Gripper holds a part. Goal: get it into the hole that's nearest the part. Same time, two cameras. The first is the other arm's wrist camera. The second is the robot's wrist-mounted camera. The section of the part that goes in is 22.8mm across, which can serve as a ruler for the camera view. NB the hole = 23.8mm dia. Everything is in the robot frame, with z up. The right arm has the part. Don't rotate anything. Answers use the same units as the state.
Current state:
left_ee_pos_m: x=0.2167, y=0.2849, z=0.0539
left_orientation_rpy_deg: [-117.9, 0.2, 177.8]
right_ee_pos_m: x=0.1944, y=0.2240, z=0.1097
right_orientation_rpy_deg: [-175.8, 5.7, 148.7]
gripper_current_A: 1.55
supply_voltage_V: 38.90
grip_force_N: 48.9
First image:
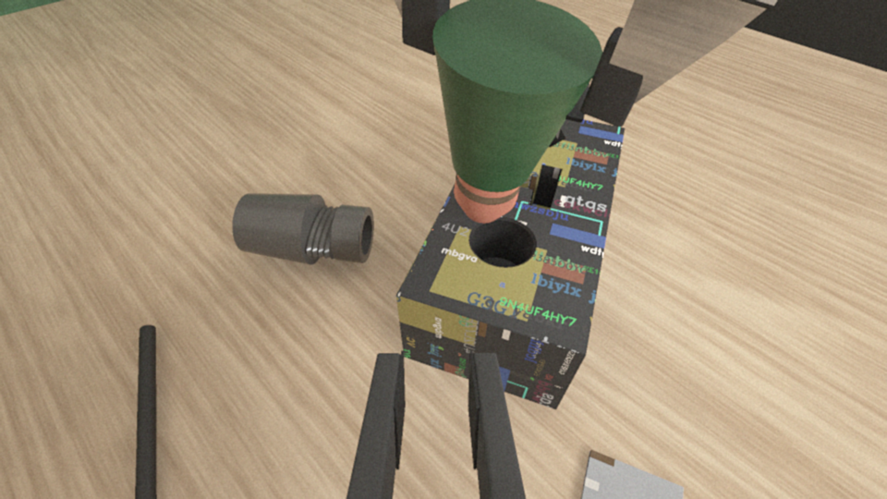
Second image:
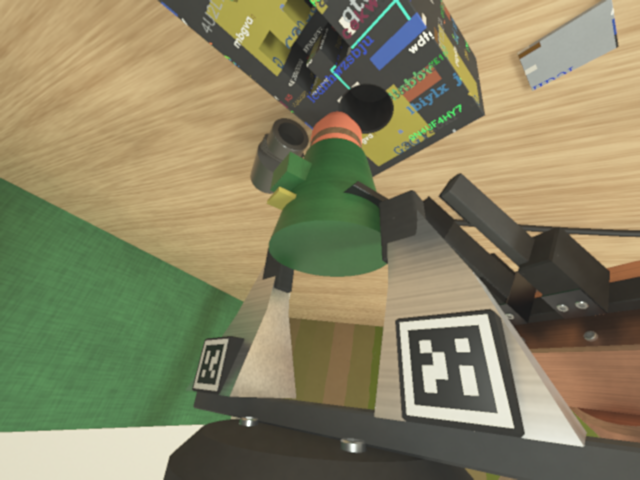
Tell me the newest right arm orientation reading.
[-175.8, 5.7, 148.7]
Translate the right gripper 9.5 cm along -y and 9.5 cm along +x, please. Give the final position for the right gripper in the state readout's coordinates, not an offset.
x=0.2894, y=0.1290, z=0.1097
